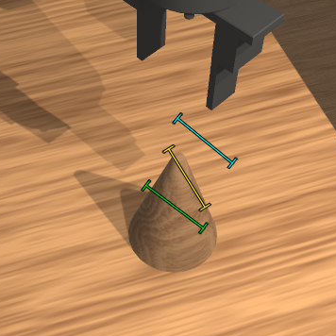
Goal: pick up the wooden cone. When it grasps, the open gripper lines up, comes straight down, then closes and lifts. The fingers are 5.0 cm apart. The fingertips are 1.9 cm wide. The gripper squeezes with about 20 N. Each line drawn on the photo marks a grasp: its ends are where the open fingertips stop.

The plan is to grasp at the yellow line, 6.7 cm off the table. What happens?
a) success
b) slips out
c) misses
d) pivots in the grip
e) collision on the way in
a
